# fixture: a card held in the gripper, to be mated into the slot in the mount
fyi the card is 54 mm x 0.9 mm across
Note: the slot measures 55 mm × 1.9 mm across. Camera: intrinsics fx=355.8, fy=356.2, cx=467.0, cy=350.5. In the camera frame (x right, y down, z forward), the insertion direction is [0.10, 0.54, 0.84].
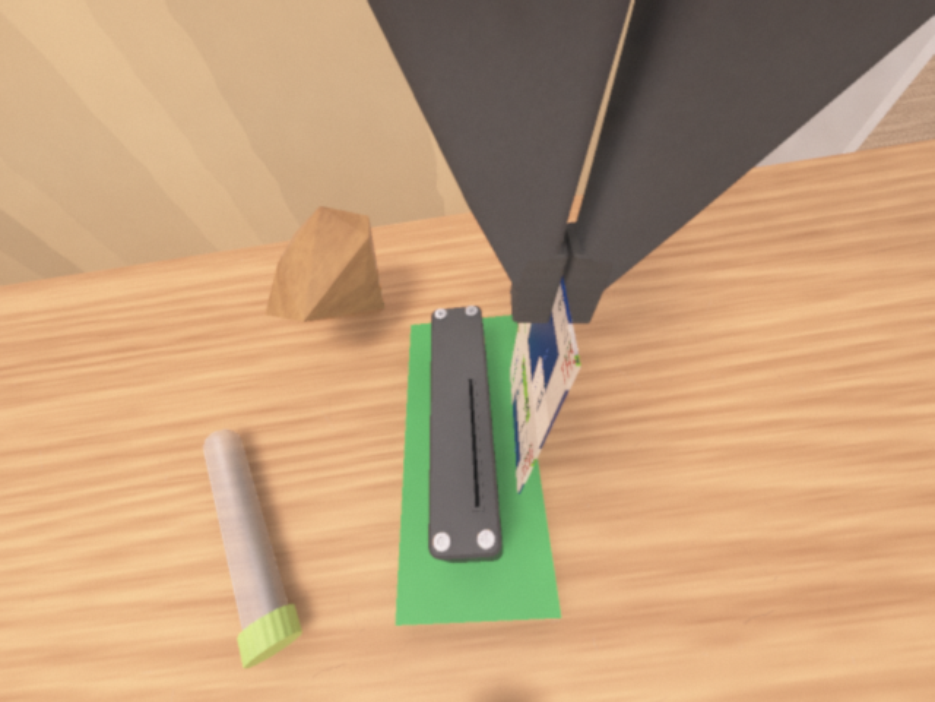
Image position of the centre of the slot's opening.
(473, 436)
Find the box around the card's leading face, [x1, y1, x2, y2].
[510, 373, 519, 490]
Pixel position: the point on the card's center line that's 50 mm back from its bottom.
(533, 356)
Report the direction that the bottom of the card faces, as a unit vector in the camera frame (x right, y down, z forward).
[0.00, 0.59, 0.81]
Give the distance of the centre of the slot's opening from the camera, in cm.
15.4 cm
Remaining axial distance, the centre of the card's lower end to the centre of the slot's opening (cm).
0.26 cm
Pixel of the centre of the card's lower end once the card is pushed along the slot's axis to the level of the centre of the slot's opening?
(514, 428)
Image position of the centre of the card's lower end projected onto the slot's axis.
(473, 434)
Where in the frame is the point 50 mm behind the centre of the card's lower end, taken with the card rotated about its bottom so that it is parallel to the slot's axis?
(516, 365)
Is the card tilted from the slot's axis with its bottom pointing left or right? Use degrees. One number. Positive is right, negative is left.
-6.2
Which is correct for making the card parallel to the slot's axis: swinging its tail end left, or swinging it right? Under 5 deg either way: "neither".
Left
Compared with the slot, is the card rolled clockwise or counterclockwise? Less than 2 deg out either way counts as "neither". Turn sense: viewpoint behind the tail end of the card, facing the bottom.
Clockwise
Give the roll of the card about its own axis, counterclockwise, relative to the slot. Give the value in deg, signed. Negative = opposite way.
-3.5
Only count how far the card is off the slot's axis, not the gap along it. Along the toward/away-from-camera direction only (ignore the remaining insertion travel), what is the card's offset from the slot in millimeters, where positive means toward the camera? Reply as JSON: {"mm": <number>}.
{"mm": -1.9}
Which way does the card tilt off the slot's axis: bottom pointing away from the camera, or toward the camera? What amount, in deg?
Toward, 2.9 deg
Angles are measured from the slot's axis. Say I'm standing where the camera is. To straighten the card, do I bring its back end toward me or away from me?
Toward
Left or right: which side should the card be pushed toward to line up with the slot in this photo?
left
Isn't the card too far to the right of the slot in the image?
Yes
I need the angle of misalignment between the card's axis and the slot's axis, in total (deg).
6.9 deg
